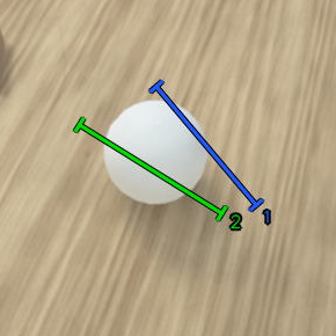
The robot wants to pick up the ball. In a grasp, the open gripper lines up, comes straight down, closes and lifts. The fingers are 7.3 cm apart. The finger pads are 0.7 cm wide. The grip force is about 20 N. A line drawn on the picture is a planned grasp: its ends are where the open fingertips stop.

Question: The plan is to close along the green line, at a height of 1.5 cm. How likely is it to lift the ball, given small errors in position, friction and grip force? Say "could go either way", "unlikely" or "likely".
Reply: likely
